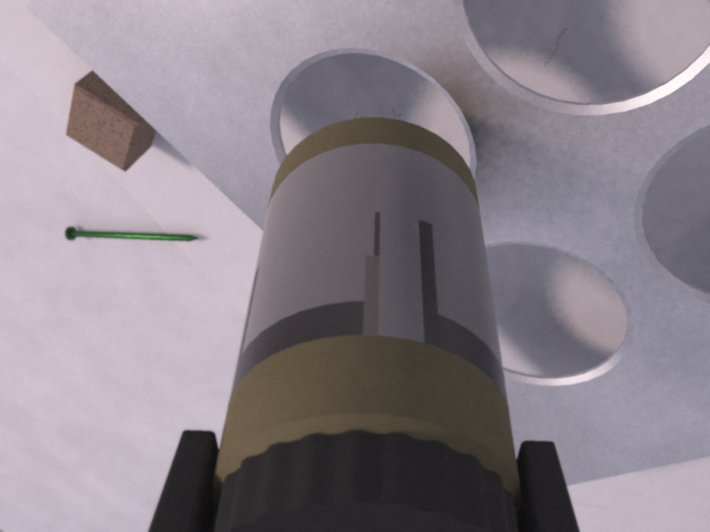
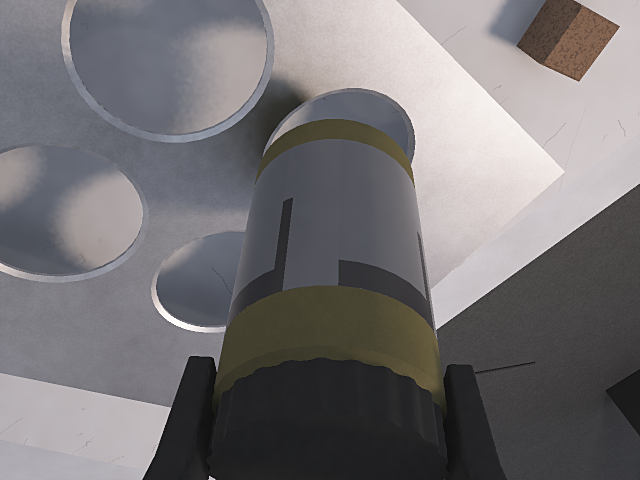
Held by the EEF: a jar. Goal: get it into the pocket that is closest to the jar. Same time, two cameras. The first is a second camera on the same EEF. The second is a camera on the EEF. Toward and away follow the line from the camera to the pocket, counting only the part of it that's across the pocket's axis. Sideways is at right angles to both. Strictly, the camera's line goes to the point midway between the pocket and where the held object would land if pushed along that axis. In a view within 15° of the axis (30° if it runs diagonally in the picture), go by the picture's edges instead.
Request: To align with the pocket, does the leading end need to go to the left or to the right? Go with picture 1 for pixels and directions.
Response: Left

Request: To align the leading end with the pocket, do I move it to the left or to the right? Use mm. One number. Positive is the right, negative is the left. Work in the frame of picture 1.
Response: -8.5

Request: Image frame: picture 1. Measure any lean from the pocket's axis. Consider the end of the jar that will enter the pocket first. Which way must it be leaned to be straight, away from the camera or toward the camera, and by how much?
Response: Toward the camera, 8°

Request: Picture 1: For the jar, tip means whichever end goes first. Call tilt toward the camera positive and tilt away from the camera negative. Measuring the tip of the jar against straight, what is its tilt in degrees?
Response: -8°

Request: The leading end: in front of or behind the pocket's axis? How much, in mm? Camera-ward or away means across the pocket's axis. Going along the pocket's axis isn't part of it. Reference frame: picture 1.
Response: Behind, 0.6 mm

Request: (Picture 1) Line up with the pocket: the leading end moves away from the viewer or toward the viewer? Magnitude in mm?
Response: Toward, 0.6 mm

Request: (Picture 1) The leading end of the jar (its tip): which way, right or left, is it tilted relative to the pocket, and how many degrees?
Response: Left, 16°

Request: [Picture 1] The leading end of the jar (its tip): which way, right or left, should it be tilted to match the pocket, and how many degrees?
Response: Right, 16°
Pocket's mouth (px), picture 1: (369, 151)
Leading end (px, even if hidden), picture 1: (374, 202)
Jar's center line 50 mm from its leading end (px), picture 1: (370, 341)
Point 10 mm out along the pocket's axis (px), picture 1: (357, 170)
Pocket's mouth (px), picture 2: (340, 162)
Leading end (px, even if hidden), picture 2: (335, 183)
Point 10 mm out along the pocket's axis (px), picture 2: (348, 177)
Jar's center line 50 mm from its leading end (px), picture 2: (332, 289)
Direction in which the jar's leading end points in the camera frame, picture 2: [0.03, -0.68, 0.73]
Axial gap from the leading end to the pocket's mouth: 17.2 mm
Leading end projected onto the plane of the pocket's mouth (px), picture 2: (321, 157)
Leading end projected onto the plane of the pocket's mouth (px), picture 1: (393, 168)
